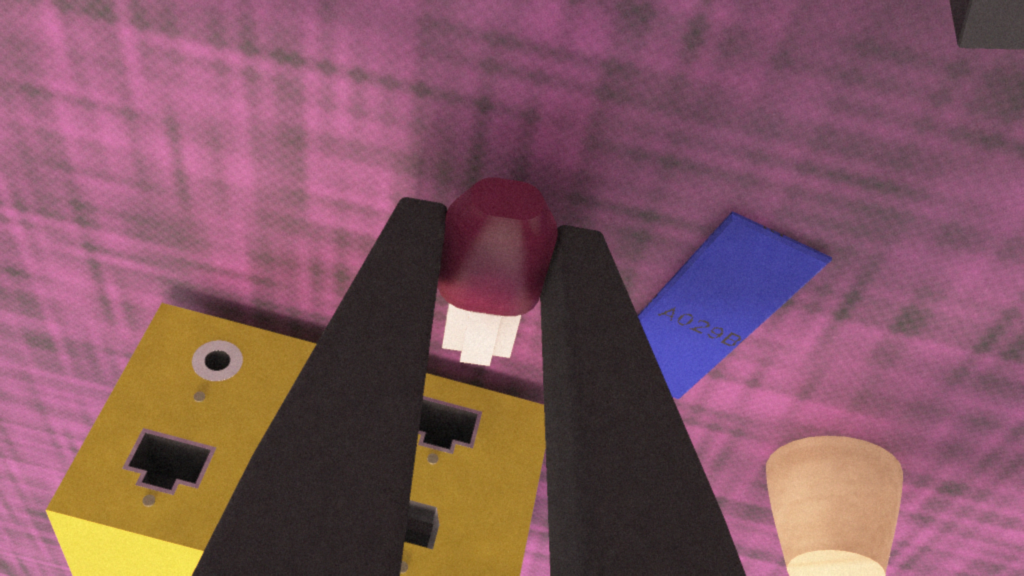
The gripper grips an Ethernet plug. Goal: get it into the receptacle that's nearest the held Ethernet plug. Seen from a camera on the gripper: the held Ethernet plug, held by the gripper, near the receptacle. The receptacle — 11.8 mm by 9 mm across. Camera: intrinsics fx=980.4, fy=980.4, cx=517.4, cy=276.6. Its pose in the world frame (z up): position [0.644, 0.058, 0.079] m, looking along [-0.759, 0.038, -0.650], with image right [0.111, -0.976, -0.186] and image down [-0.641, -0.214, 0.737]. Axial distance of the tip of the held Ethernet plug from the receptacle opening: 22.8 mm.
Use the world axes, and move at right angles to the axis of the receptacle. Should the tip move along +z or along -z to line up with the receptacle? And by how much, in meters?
+z, 0.004 m

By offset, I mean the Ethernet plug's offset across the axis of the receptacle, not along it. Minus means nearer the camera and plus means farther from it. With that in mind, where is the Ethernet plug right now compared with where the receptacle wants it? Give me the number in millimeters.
+4 mm

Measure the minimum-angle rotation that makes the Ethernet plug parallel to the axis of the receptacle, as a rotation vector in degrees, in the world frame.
[0, 2, -1]

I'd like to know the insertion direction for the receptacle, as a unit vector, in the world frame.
[-1.00, 0.07, 0.00]

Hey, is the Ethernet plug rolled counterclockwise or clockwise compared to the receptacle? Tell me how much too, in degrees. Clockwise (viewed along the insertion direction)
Counterclockwise, 7.3°

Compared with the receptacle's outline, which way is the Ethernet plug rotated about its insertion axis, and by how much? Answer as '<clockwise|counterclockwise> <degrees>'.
counterclockwise 7.3

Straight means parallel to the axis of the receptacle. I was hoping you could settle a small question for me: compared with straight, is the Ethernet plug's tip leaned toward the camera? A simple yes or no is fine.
No

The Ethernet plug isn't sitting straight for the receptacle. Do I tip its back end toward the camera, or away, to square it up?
Away

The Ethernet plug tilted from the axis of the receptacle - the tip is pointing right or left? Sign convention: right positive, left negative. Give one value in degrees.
1.5
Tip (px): (477, 337)
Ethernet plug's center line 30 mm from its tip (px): (501, 225)
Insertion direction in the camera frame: [-0.18, 0.62, 0.76]
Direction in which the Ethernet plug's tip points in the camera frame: [-0.15, 0.60, 0.78]
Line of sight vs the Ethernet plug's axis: 34.3°
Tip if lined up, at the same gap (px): (460, 352)
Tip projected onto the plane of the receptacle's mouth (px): (459, 407)
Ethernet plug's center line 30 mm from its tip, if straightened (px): (508, 221)
